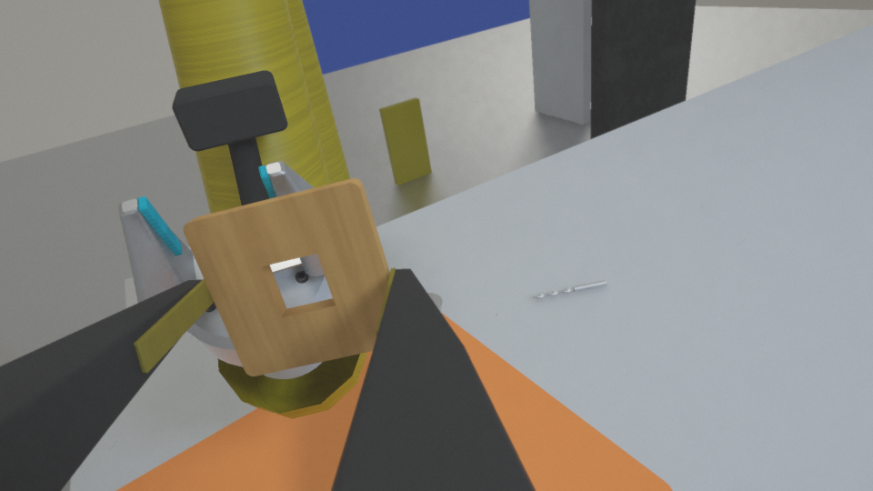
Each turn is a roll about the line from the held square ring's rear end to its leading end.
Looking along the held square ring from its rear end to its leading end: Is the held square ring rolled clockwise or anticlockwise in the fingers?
Anticlockwise

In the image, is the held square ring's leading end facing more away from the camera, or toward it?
Away

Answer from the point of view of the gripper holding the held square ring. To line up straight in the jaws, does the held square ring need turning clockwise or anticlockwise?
Clockwise

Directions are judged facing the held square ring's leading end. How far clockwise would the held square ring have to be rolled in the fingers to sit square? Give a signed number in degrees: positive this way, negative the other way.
-11

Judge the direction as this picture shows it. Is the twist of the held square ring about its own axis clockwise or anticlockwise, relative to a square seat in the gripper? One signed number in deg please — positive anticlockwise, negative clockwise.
11
